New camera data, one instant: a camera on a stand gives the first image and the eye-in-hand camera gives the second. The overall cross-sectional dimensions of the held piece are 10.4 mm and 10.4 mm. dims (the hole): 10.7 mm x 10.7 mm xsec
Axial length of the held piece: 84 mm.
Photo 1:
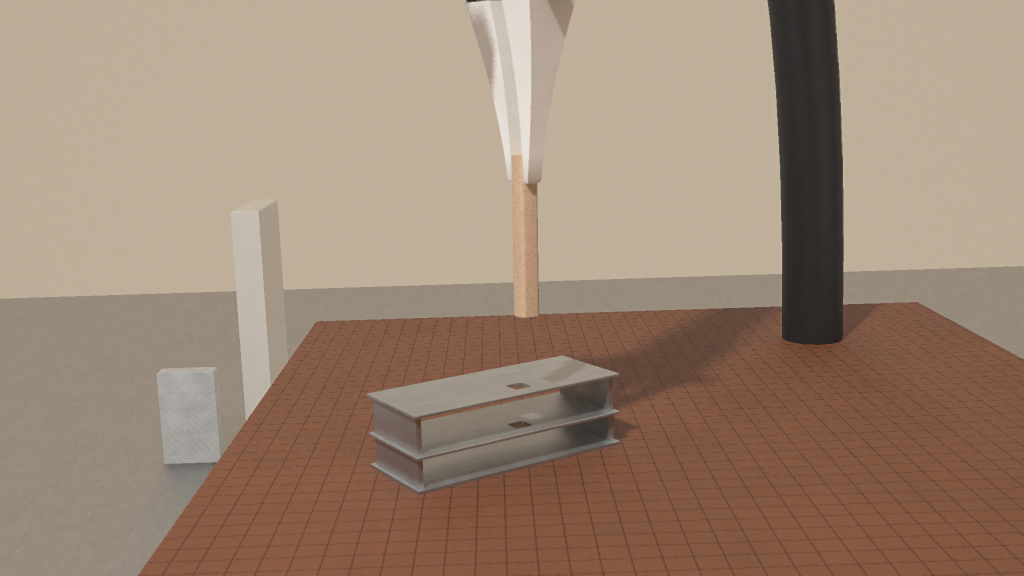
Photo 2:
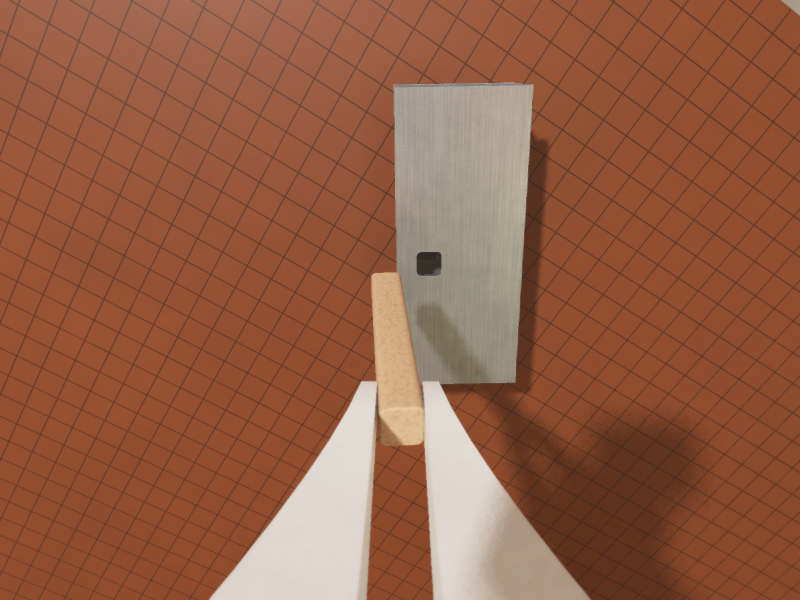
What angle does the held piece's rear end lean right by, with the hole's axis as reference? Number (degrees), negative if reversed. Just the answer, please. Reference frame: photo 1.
1

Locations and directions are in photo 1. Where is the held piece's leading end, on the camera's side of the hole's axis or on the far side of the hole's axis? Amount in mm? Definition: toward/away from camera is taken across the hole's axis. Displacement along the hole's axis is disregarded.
camera's side, 17.8 mm

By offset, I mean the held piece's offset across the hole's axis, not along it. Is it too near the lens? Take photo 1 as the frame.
Yes

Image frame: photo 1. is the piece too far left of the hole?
no

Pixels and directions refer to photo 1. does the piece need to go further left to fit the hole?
yes

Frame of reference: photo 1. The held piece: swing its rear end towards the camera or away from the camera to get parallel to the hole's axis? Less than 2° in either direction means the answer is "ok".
towards

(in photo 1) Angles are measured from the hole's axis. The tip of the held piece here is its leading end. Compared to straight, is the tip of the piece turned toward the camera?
Yes
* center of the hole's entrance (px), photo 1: (518, 386)
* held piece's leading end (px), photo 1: (526, 316)
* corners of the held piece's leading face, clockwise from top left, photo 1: (513, 316), (529, 314), (539, 316), (524, 318)
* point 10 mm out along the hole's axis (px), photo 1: (518, 368)
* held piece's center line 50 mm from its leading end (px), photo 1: (525, 220)
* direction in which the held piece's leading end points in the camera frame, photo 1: [0.02, 0.99, 0.11]
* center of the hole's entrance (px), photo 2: (429, 264)
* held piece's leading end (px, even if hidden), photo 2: (386, 285)
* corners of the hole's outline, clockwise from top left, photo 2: (416, 252), (441, 251), (441, 275), (416, 276)
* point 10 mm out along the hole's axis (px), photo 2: (430, 271)
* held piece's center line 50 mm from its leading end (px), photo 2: (393, 354)
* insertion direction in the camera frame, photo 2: [-0.01, -0.36, 0.93]
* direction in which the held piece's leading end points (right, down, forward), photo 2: [-0.07, -0.40, 0.91]
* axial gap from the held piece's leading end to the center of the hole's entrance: 42.0 mm
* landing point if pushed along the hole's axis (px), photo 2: (387, 252)
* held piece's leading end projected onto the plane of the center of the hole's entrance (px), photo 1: (528, 394)

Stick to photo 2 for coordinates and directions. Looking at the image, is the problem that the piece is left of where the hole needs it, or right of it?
It's left of it.

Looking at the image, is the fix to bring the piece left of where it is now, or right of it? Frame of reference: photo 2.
The fix is to bring it right.

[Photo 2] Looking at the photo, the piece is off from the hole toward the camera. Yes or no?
Yes
